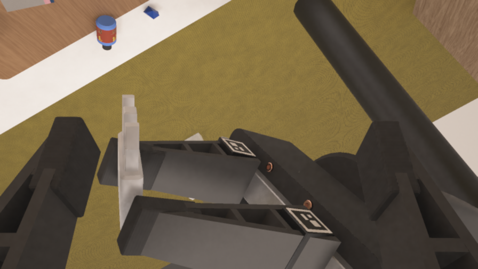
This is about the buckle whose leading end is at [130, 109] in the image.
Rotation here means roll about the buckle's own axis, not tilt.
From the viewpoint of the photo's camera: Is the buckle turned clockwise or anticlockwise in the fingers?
clockwise
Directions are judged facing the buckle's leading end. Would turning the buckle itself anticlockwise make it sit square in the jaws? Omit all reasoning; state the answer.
yes
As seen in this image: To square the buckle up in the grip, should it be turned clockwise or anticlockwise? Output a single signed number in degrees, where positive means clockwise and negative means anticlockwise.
-9.9
